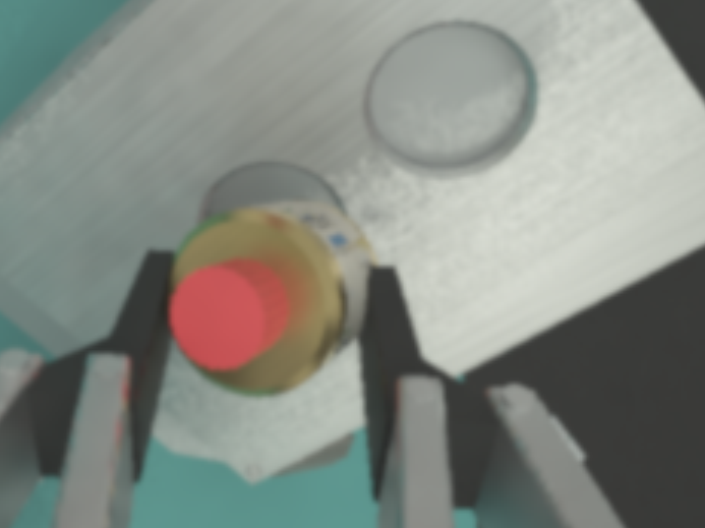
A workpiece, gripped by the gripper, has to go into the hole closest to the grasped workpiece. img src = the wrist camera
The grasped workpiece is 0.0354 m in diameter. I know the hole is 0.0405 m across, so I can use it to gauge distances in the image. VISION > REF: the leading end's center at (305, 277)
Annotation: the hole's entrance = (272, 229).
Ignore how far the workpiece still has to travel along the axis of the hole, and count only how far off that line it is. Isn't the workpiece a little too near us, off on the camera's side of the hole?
Yes

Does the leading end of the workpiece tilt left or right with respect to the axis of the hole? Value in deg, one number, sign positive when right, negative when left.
18.9

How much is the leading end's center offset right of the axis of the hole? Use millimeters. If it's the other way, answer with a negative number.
9.6

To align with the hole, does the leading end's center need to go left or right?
left

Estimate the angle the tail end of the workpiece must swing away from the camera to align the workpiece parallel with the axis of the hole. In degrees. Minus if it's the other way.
24.9

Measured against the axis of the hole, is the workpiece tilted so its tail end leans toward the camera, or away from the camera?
toward
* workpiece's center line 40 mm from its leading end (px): (234, 309)
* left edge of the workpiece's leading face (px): (242, 266)
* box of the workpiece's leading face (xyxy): [242, 208, 373, 345]
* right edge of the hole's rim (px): (341, 237)
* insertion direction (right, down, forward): [0.10, -0.50, 0.86]
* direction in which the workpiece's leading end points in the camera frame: [0.38, -0.05, 0.92]
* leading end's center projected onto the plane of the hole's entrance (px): (311, 181)
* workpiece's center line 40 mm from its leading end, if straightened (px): (296, 406)
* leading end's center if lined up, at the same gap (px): (257, 331)
